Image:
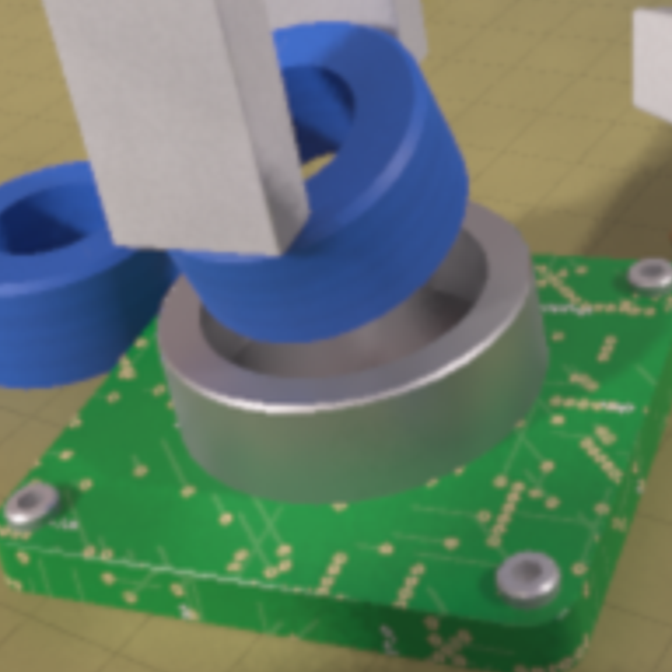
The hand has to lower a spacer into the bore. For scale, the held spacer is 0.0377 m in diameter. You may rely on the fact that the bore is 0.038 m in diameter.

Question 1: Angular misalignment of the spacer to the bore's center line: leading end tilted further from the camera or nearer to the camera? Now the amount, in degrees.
17° further
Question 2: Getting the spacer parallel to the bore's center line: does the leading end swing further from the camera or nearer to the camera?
nearer
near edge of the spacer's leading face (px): [362, 326]
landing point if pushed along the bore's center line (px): [343, 286]
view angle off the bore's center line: 58°
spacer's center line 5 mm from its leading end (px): [313, 191]
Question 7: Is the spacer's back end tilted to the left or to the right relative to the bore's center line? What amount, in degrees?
13° left
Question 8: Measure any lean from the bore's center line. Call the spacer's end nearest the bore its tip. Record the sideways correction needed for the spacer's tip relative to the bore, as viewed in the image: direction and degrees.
Left, 13°
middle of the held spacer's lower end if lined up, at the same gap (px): [328, 215]
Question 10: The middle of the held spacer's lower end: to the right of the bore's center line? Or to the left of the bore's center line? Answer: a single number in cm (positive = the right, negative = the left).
0.00
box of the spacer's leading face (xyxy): [191, 103, 467, 343]
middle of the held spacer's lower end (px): [327, 215]
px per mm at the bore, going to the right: 7.8
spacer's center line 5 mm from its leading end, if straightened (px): [320, 181]
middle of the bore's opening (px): [343, 286]
